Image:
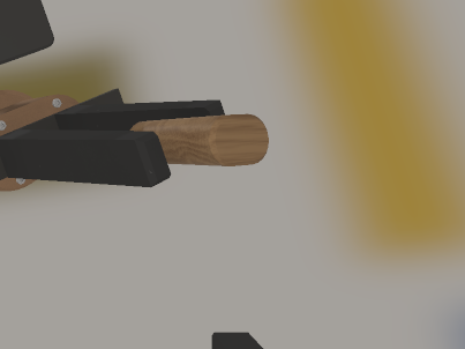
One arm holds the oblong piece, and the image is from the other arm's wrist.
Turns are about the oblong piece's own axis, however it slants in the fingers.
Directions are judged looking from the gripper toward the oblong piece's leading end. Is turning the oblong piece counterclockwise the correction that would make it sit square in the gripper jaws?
No
